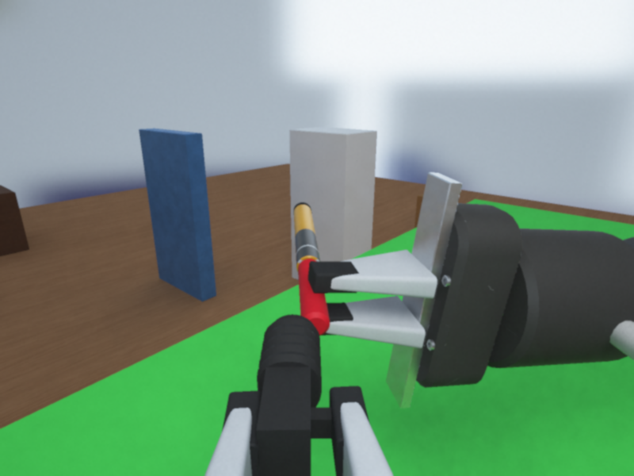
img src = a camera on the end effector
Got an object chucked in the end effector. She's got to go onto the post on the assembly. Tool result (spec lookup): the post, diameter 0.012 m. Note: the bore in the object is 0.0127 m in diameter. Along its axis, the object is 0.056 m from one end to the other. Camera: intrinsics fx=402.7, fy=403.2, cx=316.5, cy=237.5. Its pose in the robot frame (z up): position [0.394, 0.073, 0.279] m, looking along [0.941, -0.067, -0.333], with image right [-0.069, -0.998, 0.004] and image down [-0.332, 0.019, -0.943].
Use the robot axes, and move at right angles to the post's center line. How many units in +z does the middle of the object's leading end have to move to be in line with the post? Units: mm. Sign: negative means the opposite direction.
+1

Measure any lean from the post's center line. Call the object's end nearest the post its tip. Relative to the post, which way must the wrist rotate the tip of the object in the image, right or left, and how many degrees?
Left, 3 degrees

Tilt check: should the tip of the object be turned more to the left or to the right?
left

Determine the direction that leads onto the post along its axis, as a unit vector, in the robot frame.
[1.00, 0.00, 0.04]

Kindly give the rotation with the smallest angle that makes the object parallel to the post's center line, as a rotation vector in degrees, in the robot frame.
[0, 0, 3]

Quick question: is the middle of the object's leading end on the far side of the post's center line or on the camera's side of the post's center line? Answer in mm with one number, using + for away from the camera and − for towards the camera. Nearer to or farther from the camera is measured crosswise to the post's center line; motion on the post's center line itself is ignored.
0

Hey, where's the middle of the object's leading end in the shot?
x=292, y=334

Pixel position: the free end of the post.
x=315, y=326

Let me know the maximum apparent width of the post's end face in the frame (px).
21 px

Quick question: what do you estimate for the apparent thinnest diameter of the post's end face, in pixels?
18 px

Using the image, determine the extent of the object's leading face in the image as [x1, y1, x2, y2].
[269, 314, 316, 353]

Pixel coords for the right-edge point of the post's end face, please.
x=326, y=325

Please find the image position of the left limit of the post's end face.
x=305, y=327

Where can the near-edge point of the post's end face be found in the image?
x=315, y=317

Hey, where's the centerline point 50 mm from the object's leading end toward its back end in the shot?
x=285, y=437

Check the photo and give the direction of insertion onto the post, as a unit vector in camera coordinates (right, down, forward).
[-0.07, -0.37, 0.93]

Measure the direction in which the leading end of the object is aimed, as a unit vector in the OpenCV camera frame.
[-0.01, -0.37, 0.93]

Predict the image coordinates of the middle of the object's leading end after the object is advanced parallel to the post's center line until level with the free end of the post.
x=292, y=329
